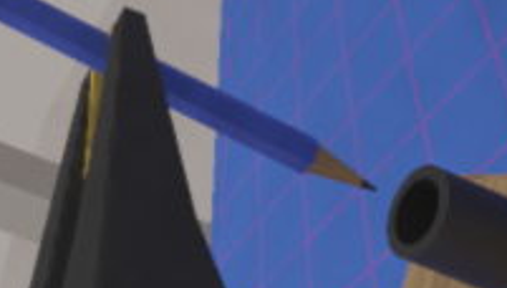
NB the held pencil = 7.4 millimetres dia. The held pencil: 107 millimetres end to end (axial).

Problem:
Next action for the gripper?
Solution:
Swing the held pencil's tail end 4° toward the bottom of the picture and 5° to the near side, pivoting on its leading end. Then guide it straight in.
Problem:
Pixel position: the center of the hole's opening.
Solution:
[416, 211]
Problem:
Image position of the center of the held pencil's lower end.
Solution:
[375, 190]
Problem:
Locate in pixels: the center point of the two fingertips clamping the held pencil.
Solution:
[112, 46]
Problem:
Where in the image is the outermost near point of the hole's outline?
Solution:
[435, 218]
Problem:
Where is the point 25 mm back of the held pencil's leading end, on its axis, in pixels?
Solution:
[261, 132]
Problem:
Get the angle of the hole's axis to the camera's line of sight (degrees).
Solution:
59
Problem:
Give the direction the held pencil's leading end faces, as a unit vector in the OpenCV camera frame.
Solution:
[0.89, 0.45, 0.10]
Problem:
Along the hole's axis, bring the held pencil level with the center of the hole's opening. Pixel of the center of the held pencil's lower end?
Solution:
[415, 206]
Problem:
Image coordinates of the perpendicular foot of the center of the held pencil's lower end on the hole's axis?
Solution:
[376, 194]
